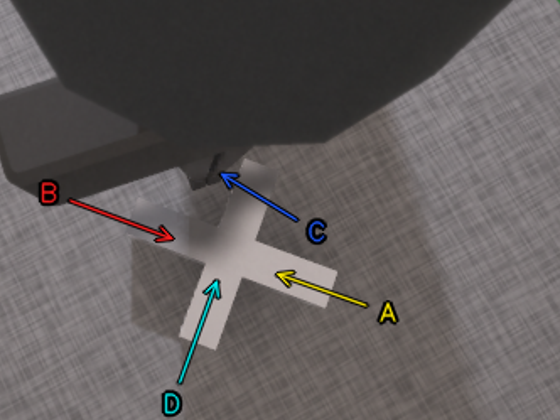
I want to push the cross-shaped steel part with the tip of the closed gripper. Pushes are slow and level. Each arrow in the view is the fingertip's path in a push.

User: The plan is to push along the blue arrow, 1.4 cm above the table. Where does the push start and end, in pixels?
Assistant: From (296, 219) to (222, 174)

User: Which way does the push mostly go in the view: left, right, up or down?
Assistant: left

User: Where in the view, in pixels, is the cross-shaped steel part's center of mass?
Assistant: (227, 253)

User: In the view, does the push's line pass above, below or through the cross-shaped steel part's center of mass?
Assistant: Above it

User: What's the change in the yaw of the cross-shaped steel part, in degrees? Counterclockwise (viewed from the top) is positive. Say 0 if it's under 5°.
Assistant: 33
